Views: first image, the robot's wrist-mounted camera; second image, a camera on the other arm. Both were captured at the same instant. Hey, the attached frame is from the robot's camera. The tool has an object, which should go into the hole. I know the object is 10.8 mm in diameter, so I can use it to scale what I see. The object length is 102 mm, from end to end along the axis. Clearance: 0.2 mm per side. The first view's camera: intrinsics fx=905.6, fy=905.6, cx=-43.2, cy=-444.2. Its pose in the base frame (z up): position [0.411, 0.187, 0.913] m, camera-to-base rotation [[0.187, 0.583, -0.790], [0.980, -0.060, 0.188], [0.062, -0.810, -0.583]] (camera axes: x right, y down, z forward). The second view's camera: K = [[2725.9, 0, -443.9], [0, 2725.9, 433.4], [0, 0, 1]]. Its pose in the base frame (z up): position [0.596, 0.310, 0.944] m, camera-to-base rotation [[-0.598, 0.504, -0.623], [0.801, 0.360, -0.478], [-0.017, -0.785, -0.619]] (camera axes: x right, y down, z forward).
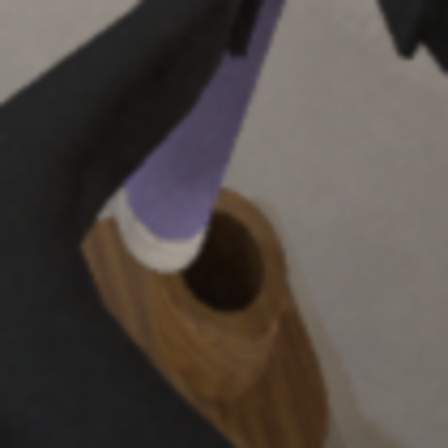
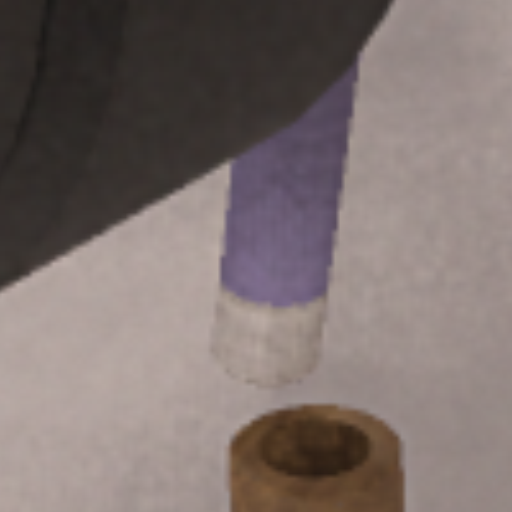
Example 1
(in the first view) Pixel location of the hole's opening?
[219, 259]

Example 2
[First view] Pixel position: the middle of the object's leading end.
[158, 224]

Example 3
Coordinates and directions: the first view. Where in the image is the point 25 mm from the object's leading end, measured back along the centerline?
[183, 134]

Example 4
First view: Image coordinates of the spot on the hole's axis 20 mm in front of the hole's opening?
[227, 208]

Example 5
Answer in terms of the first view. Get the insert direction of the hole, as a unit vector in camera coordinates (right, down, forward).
[0.13, 0.78, 0.61]

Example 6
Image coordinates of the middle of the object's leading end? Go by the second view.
[263, 363]

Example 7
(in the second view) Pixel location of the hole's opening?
[314, 447]

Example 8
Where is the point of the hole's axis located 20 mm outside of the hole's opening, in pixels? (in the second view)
[307, 277]

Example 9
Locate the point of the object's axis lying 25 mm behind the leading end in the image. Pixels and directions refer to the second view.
[290, 149]

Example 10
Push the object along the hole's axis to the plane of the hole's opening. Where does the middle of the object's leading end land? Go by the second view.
[266, 415]

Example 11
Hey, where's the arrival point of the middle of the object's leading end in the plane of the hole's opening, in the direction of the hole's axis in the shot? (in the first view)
[158, 239]

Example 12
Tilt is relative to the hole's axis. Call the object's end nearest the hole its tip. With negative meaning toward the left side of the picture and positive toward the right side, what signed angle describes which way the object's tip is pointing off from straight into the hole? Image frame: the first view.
-6°

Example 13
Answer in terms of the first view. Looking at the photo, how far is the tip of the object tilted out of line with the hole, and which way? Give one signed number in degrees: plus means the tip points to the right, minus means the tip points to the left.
-6°

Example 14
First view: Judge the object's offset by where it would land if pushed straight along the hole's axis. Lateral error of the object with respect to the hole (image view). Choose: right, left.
Left

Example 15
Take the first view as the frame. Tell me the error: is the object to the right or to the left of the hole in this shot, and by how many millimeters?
To the left, 8.1 millimeters

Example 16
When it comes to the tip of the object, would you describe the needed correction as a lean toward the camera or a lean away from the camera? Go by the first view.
Away

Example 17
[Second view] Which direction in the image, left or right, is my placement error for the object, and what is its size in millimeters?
Left, 4.7 mm

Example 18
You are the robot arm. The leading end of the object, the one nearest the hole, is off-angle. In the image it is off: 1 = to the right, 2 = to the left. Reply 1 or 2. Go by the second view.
2

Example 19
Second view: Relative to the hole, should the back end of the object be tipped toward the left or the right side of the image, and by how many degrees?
Toward the left side, 8 degrees
